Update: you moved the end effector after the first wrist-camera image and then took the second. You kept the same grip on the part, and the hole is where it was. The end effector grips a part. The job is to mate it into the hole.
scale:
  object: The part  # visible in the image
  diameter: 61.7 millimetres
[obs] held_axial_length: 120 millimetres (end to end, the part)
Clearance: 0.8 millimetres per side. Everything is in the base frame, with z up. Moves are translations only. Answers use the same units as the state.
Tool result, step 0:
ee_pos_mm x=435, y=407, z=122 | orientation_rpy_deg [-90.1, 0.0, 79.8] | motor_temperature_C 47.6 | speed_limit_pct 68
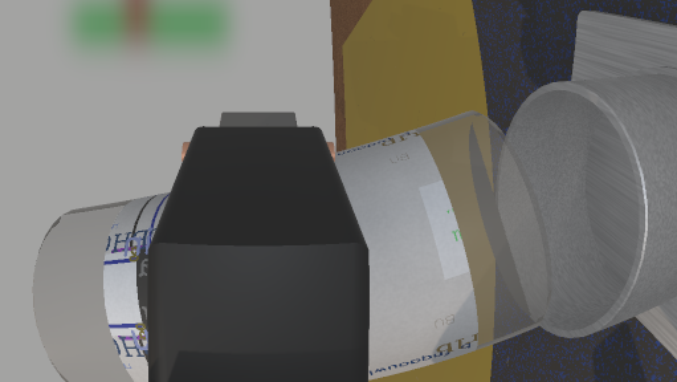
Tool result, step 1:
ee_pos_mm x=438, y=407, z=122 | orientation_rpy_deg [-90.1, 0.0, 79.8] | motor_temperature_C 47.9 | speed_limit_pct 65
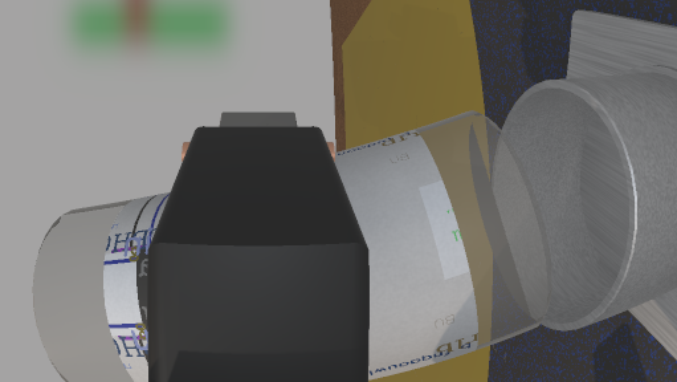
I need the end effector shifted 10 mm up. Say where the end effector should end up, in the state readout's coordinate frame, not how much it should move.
x=438, y=407, z=132
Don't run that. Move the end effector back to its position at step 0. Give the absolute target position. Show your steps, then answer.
Now at x=438, y=407, z=122
Move by x=-3, y=0, z=0
x: 438 - 3 = 435
y: 407 + 0 = 407
z: 122 + 0 = 122
So: x=435, y=407, z=122
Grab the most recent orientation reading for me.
[-90.1, 0.0, 79.8]
